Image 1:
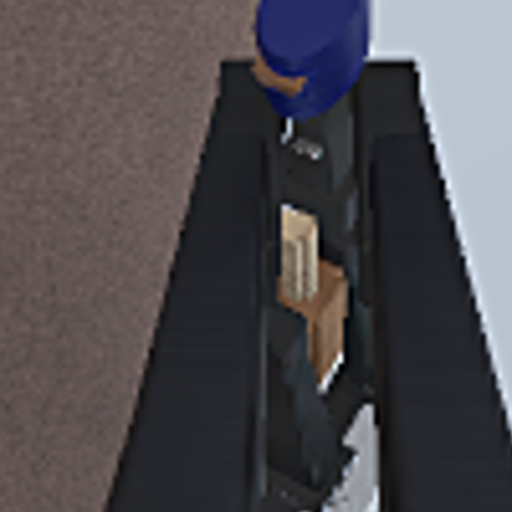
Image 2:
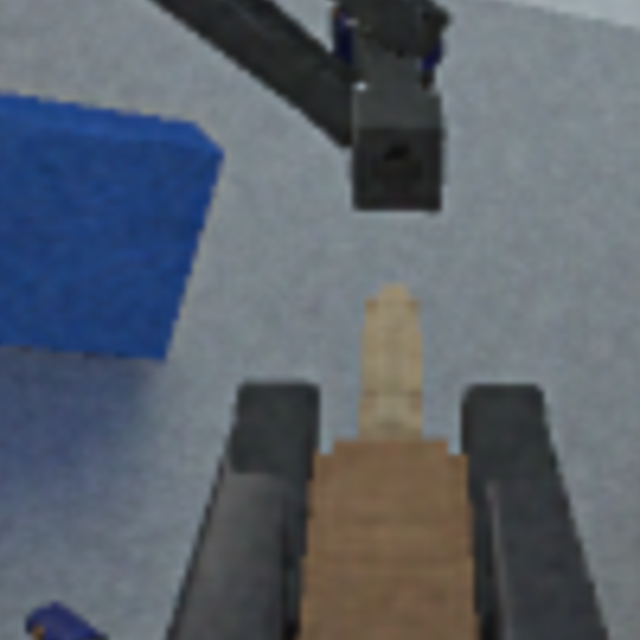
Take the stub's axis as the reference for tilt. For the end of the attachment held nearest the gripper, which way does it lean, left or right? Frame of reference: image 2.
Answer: left
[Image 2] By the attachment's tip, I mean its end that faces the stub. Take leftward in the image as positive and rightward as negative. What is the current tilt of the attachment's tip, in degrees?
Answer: -2°
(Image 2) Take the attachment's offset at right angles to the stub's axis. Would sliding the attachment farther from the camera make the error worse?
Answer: No
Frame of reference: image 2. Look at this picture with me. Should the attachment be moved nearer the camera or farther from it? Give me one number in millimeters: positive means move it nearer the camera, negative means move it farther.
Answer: -5 mm
